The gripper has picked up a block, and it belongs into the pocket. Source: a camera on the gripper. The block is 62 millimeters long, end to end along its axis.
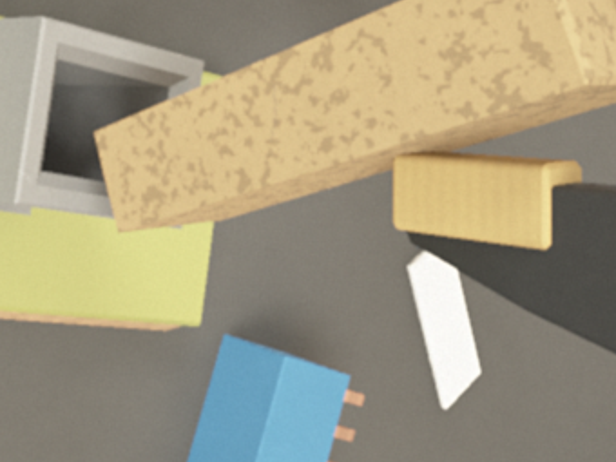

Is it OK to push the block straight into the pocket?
Not yet. Tilt the block's rear end 19 deg toward the bottom of the picture, pivoting on its tip. Turn it 11 deg clockwise, as seen from its rear end. Move the block 6 mm toward the top of the picture and 4 mm nearer to the camera. Then guide it straight in.

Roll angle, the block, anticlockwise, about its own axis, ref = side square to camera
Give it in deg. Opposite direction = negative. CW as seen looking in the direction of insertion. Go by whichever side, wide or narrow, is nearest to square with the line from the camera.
-10

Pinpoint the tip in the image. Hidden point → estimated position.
x=155, y=178

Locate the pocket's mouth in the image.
x=117, y=128

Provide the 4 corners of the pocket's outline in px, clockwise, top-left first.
x=66, y=58, x=179, y=87, x=165, y=192, x=49, y=172

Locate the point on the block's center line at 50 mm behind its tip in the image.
x=497, y=56

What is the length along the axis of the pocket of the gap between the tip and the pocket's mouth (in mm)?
5 mm

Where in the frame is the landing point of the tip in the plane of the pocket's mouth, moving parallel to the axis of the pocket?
x=132, y=176
